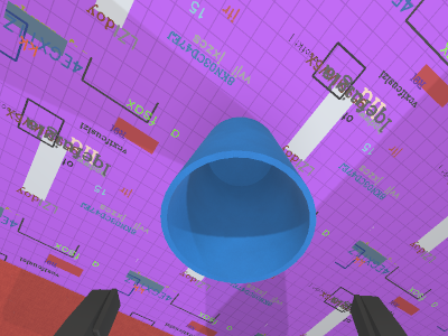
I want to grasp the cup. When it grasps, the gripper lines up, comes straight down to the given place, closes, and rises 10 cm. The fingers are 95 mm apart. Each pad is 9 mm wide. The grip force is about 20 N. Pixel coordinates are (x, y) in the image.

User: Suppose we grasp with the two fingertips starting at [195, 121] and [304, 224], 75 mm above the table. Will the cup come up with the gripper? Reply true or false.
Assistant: true
